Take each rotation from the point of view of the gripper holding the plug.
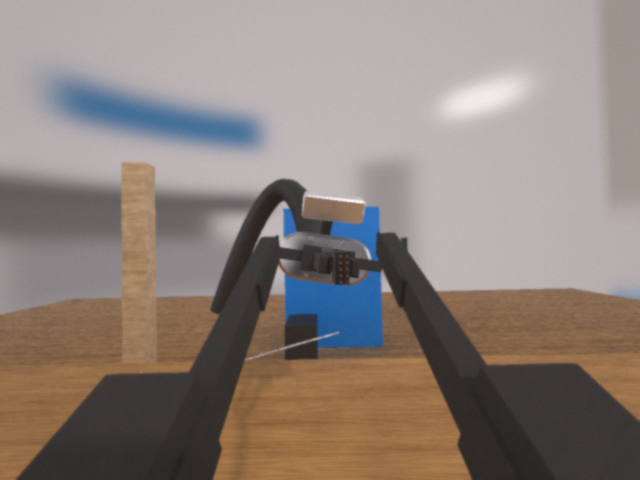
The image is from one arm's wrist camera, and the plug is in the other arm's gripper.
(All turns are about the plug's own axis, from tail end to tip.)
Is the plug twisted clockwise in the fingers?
Yes
